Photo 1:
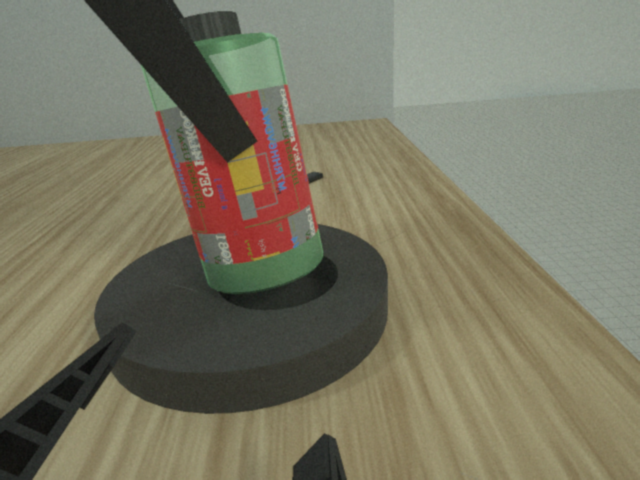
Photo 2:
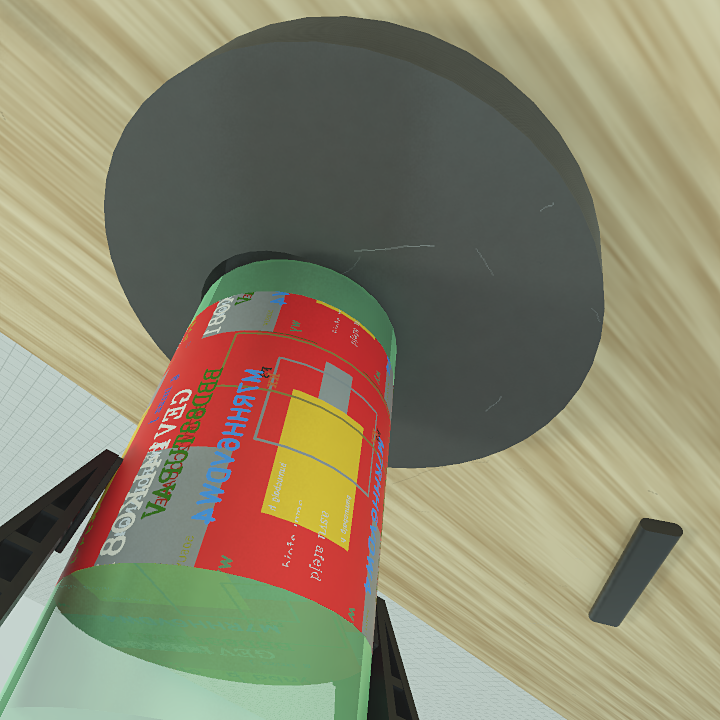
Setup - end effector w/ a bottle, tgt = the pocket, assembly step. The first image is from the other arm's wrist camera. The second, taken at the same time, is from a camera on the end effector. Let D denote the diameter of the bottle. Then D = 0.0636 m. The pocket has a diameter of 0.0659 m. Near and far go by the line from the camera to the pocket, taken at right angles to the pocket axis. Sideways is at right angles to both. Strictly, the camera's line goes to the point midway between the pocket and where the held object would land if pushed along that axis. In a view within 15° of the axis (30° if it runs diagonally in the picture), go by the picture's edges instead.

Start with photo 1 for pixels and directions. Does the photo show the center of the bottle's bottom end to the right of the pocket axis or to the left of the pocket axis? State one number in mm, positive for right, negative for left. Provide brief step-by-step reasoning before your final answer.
Leading end at x=266, y=268, pocket at x=278, y=276
Gap along the axis ≈ 5.1 mm
Pushed straight in, it lands at x=267, y=276
Its miss has a component of 10.4 px left
Scale that way ≈ 1.84 px/mm
Offset = 10.4 / 1.84 = 5.7 mm
Answer: -5.7

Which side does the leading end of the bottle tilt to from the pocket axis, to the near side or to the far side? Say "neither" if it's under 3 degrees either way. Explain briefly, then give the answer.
If it were straight, the bottle would be seen about 62° from end-on
It's seen about 69° from end-on
Its tail end leans 69 - 62 = 7° to the far side, so its leading end points to the near side
Answer: Near side

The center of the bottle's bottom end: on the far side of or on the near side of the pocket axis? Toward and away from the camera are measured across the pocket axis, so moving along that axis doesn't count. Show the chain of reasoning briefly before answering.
Photo 1: leading end at x=266, y=268, pocket at x=278, y=276
Photo 2: leading end at x=298, y=339, pocket at x=291, y=335
Let g be the gap along the axis, d the offset away from photo 1's camera, and s the offset to the right in photo 1
s ≈ -5.7 mm
In photo 1 it looks 5.1 mm out along the axis: 0.87 g + 0.49 d + 0.01 s = 5.1
In photo 2 it looks 2.4 mm across the axis (right is positive): 0.98 d - 0.2 s = 2.4
Solving: g = 5.2 mm, d = 1.3 mm
Answer: Far side

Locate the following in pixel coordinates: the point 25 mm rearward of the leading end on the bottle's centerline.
x=255, y=224

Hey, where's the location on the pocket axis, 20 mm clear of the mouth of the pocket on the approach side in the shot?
x=274, y=243

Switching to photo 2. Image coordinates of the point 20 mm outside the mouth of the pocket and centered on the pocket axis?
x=268, y=377

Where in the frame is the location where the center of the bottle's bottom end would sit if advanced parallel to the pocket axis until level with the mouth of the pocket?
x=303, y=329

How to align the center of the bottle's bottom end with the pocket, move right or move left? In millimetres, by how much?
2.5 mm left

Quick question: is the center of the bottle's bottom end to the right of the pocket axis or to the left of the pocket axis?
Right

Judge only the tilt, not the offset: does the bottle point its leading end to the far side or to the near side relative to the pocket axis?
Far side

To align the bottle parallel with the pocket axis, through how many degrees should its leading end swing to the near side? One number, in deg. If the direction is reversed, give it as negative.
5
